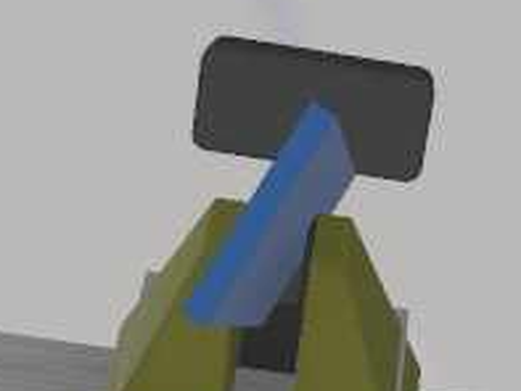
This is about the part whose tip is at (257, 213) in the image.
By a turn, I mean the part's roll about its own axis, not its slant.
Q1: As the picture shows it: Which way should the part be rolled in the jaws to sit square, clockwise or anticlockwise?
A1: Anticlockwise
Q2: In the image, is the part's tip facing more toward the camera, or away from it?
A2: Toward
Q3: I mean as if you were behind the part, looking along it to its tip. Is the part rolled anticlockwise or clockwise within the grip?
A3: Anticlockwise
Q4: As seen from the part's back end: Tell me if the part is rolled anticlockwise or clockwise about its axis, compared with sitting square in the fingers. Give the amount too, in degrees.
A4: Anticlockwise, 24 degrees
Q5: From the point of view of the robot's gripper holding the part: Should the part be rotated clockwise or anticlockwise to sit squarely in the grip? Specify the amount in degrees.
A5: Clockwise, 24 degrees
